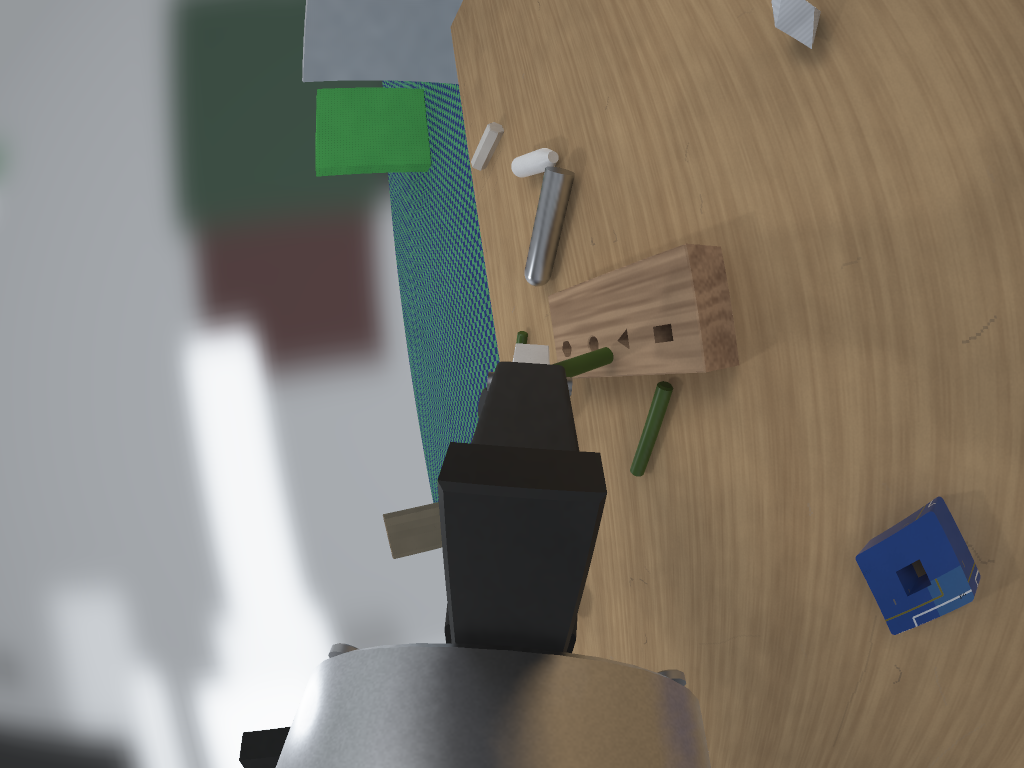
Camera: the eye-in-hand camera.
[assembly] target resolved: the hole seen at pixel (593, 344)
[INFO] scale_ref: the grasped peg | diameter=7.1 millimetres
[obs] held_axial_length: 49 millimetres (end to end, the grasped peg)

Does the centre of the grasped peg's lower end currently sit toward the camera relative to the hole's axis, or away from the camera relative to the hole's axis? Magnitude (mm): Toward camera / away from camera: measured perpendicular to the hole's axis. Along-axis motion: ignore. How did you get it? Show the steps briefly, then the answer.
Tip at (608, 354), hole at (593, 344)
Gap along the axis ≈ 1.7 mm
Pushed straight in, it lands at (612, 354)
Its miss has a component of 17.6 px toward the camera
Scale that way ≈ 1.37 px/mm
Offset = 17.6 / 1.37 = 12.8 mm
Answer: toward, 12.8 mm
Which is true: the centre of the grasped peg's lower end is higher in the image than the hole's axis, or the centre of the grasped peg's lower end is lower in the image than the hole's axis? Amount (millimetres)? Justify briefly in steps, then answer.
Tip at (608, 354), hole at (593, 344)
Gap along the axis ≈ 1.7 mm
Pushed straight in, it lands at (612, 354)
Its miss has a component of 12.2 px down in the image
Scale that way ≈ 2.35 px/mm
Offset = 12.2 / 2.35 = 5.2 mm
Answer: lower, 5.2 mm
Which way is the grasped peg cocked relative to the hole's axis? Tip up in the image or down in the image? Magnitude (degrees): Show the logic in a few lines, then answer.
Tip at (608, 354)
20 mm back along its center line: (572, 367)
If it were straight, that would be at (568, 360)
The difference has a component of 7.0 px down in the image
At about 2.59 px/mm, that's 7.0 / 2.59 = 2.7 mm
Its rear end leans asin(2.7 / 20) = 8° that way, so its tip points up in the image
Answer: up, 8°
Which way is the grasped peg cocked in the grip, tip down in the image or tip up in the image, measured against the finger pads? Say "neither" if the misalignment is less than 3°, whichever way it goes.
up
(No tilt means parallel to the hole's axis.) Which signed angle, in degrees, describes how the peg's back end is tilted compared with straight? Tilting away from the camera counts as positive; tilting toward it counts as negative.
-6°
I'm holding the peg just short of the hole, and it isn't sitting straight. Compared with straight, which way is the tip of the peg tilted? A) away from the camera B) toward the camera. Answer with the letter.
A
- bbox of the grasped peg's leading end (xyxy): [604, 348, 613, 361]
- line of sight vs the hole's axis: 55°
